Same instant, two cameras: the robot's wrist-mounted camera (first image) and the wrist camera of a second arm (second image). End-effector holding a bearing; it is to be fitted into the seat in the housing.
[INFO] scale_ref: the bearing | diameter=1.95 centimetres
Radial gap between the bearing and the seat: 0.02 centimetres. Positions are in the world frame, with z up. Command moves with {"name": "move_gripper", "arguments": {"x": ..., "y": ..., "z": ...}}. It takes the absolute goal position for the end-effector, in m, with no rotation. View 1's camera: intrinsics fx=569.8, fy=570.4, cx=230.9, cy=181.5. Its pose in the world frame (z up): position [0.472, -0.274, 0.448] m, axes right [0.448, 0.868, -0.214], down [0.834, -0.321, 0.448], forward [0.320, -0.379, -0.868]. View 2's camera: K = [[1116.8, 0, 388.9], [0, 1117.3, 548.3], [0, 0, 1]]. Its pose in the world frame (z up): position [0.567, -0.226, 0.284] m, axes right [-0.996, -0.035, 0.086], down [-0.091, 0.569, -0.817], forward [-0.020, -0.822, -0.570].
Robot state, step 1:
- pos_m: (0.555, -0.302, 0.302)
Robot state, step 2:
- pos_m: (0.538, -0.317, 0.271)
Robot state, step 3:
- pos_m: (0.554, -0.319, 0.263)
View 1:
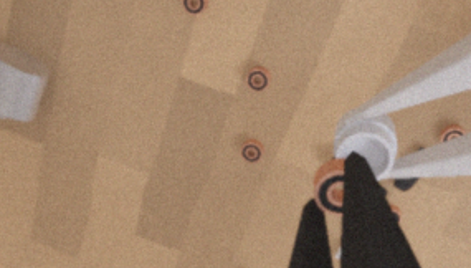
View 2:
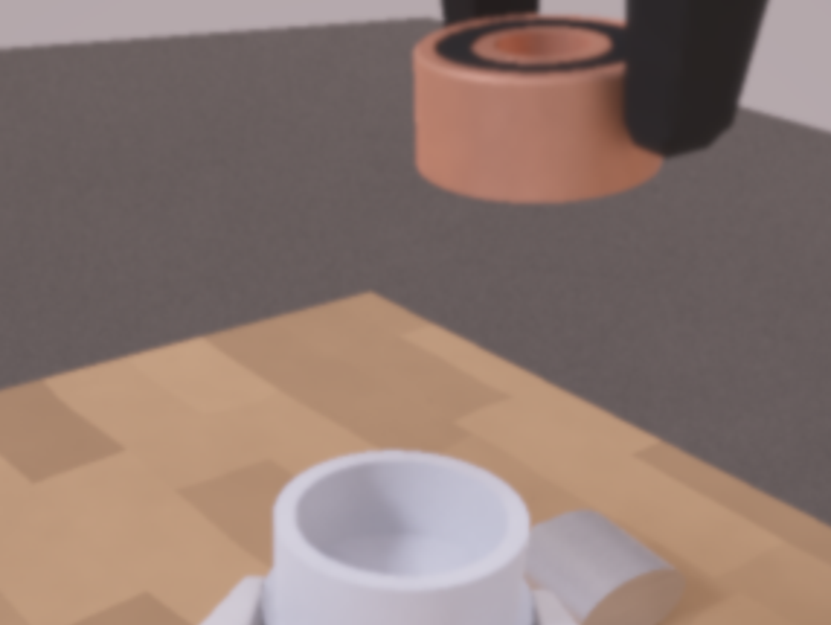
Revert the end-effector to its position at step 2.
{"name": "move_gripper", "arguments": {"x": 0.538, "y": -0.317, "z": 0.271}}

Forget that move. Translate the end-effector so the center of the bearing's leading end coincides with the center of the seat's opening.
{"name": "move_gripper", "arguments": {"x": 0.562, "y": -0.313, "z": 0.232}}

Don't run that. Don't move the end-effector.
{"name": "move_gripper", "arguments": {"x": 0.554, "y": -0.319, "z": 0.263}}
